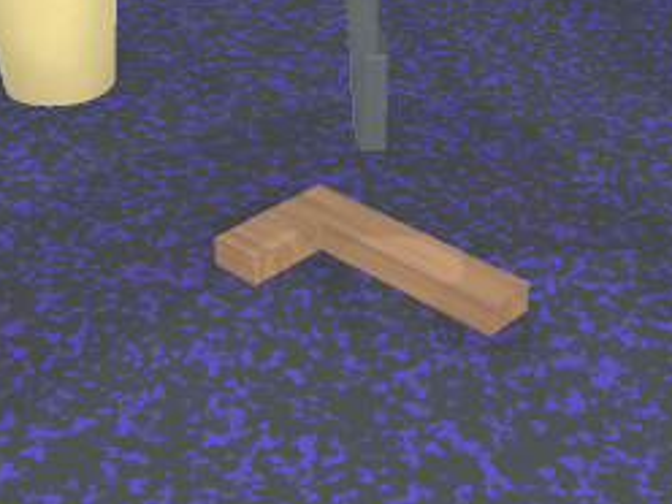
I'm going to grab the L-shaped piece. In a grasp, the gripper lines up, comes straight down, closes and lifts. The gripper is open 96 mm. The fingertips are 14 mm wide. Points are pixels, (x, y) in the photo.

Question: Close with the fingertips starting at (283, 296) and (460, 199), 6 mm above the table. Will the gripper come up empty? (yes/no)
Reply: no
